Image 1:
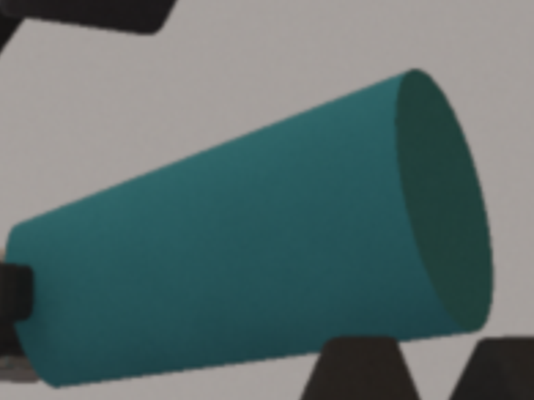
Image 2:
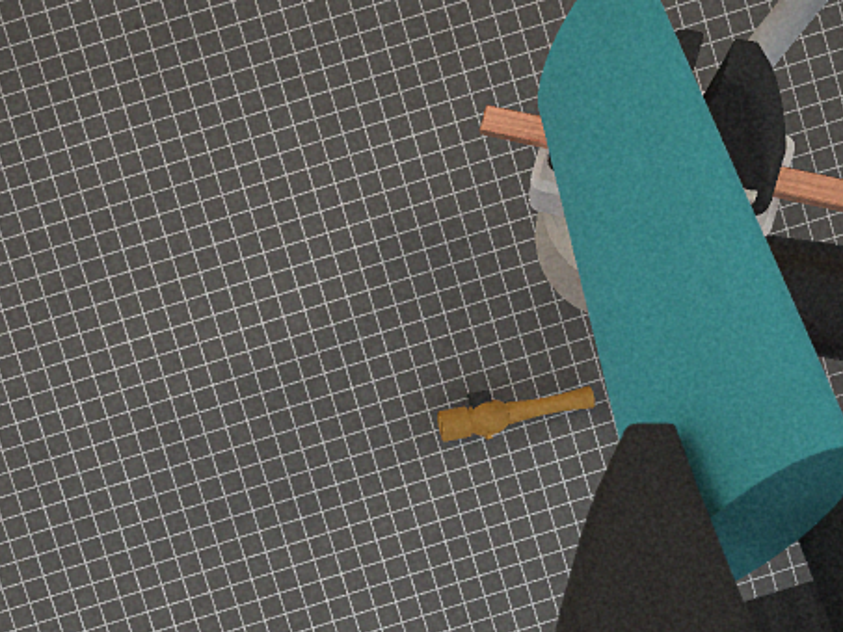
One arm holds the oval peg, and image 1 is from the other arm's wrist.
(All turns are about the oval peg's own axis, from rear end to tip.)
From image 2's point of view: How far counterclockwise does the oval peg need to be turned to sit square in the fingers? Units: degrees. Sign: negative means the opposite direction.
15
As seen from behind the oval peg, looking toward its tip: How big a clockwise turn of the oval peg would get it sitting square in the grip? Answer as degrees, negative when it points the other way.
-15
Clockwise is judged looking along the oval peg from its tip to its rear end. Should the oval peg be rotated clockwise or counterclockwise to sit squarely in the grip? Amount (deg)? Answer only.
15° clockwise
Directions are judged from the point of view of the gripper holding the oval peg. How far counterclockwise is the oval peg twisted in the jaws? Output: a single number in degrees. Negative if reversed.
-15
